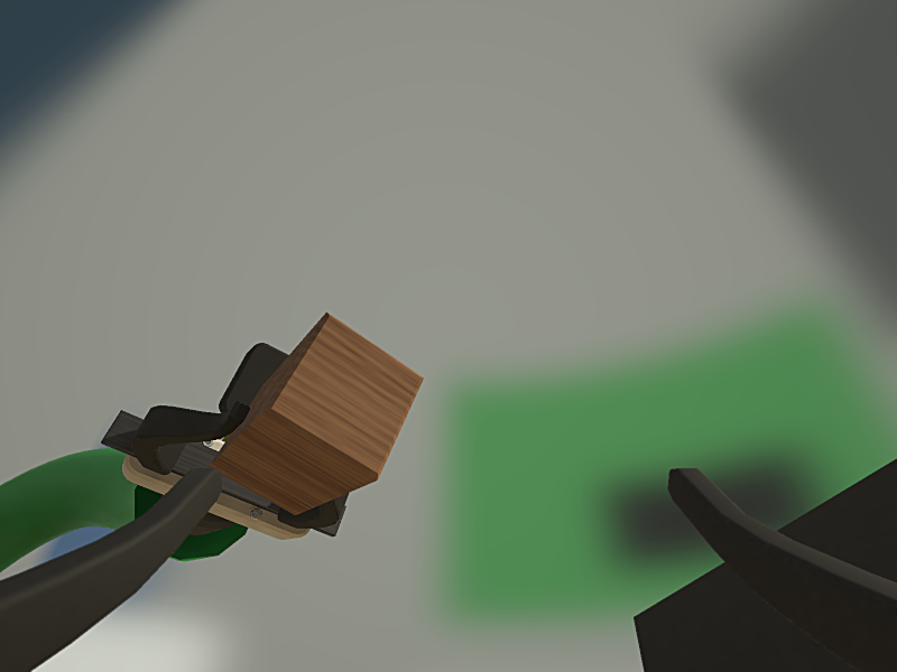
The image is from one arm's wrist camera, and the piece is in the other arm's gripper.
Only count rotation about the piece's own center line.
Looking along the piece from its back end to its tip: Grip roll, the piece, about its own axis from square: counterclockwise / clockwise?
Counterclockwise
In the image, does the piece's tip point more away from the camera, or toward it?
Toward
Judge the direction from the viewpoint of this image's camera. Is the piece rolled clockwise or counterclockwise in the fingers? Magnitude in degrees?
7° clockwise
